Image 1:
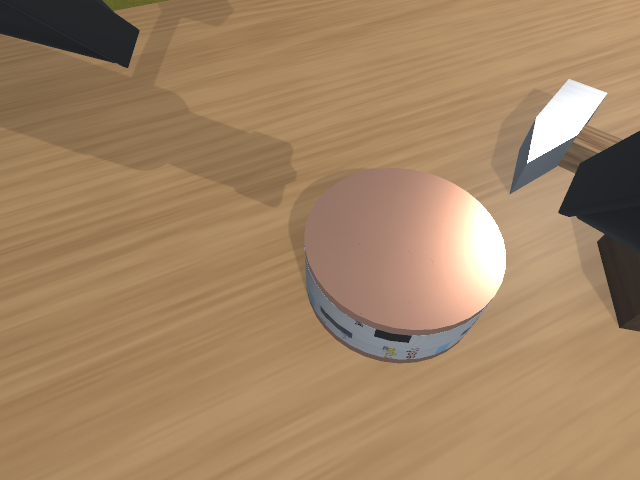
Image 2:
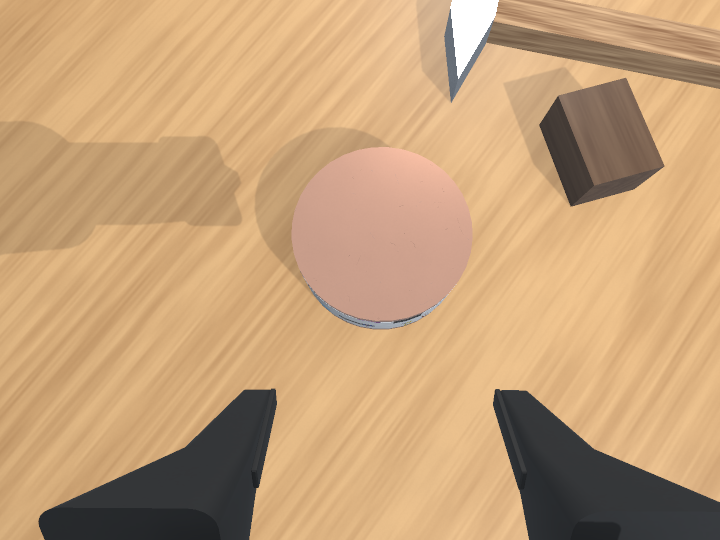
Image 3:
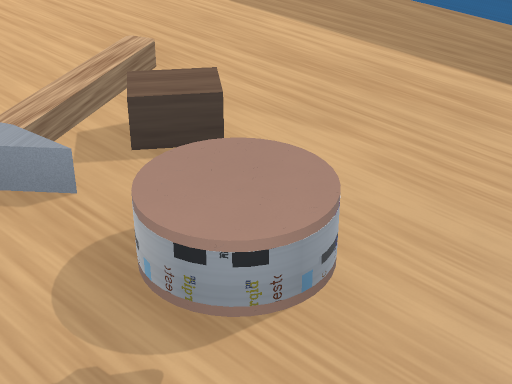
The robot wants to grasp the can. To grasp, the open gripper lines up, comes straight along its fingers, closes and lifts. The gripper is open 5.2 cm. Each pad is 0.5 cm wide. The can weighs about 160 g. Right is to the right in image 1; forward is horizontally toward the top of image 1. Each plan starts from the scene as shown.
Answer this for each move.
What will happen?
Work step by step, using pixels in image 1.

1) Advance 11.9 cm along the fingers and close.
Open fingertips: [346, 180] and [472, 226]
Their height above the table: 5.4 cm
Way in: clear.
Between the pads: nothing. They close 2.3 cm short of it.
Answer: The fingers miss it, and close on air.

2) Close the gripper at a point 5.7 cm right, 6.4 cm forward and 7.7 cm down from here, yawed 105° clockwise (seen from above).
Open fingertips: [438, 227] and [511, 150]
Their height above the table: 6.8 cm
Way in: clear.
Between the pads: nothing. They close 4.1 cm short of it.
Answer: The fingers miss it, and close on air.
